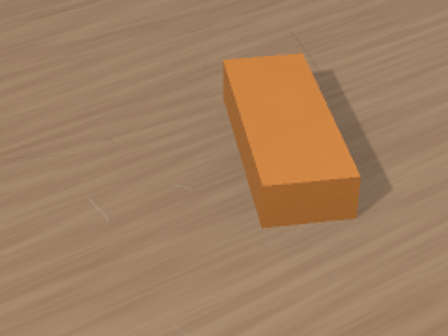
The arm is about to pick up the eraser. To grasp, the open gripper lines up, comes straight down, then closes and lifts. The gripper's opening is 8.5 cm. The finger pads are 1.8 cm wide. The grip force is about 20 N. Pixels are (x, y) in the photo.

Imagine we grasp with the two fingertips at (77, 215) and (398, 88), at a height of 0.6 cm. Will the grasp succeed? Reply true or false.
true
